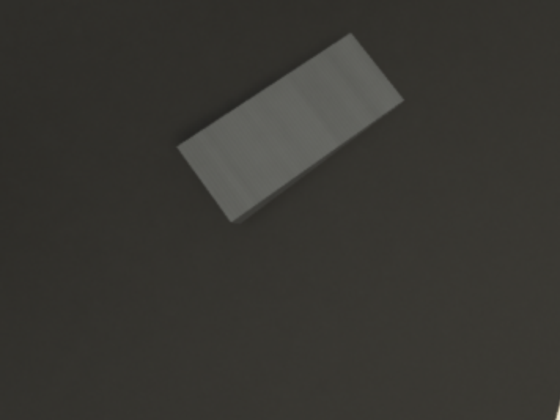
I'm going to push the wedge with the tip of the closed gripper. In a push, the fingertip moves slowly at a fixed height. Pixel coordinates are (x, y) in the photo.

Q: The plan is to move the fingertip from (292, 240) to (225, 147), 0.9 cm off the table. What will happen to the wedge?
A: It slides, and turns clockwise by about 35° (seen from above).
